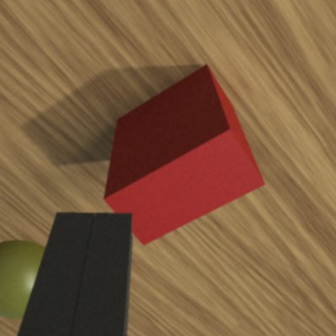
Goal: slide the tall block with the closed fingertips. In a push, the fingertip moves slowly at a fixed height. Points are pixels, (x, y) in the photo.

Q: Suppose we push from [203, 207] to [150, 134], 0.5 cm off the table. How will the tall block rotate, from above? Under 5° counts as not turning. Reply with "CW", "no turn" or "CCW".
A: CW
